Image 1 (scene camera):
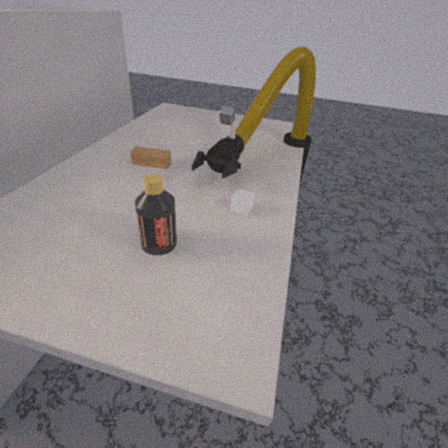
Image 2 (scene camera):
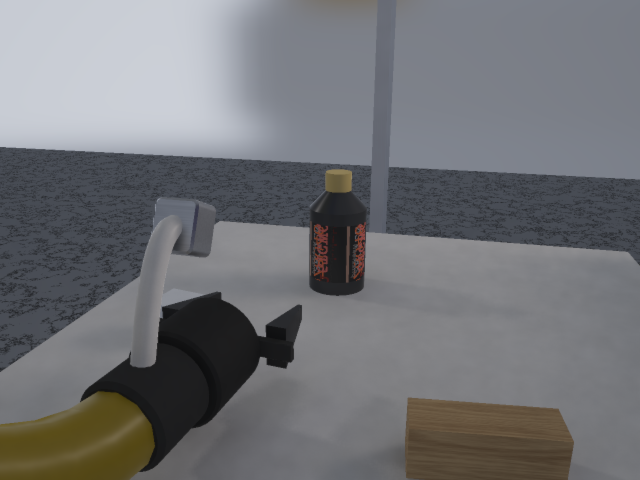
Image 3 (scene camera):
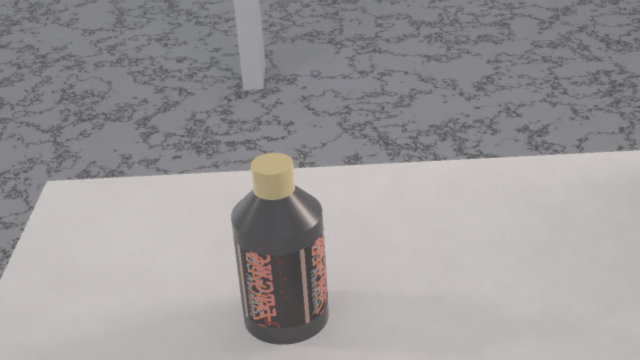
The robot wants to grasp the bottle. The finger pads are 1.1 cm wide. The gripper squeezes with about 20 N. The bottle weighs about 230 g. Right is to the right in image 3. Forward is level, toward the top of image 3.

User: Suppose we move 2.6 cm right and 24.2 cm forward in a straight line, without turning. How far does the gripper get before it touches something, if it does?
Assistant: About 17.8 cm
